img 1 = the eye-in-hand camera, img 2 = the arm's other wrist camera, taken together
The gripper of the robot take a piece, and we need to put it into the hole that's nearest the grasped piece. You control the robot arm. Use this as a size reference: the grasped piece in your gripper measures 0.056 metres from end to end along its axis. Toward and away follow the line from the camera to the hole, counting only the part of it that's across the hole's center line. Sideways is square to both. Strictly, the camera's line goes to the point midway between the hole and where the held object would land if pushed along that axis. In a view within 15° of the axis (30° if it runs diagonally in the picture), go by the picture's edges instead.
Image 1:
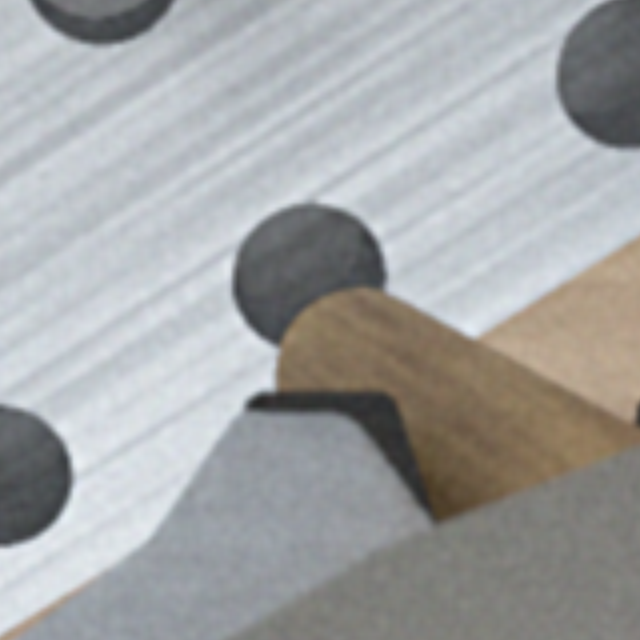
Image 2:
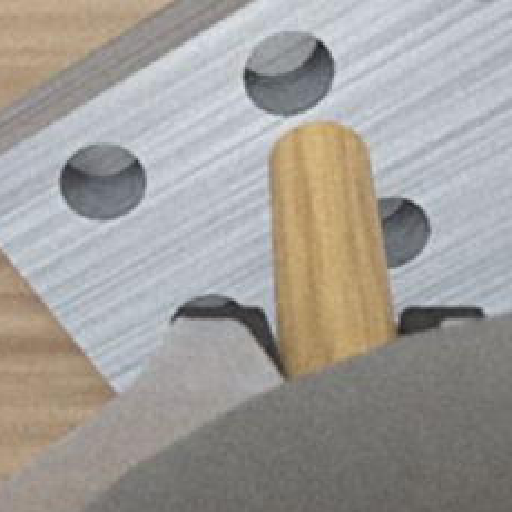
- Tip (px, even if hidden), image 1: (354, 370)
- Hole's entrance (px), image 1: (309, 278)
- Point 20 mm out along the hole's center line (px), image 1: (346, 358)
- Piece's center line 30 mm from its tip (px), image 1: (489, 467)
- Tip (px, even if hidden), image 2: (317, 156)
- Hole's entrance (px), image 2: (288, 74)
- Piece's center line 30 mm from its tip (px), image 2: (336, 336)
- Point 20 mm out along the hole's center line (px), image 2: (314, 143)
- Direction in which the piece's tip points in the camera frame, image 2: [0.08, -0.63, 0.77]
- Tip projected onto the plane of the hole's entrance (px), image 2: (288, 75)
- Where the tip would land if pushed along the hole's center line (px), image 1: (310, 277)
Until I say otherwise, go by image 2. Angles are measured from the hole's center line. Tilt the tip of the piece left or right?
Left
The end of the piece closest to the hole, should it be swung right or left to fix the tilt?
It should be swung left.
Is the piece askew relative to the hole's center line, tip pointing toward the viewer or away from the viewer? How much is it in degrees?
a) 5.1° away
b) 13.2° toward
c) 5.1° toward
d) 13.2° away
c
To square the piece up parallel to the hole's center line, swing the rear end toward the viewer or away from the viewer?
Toward
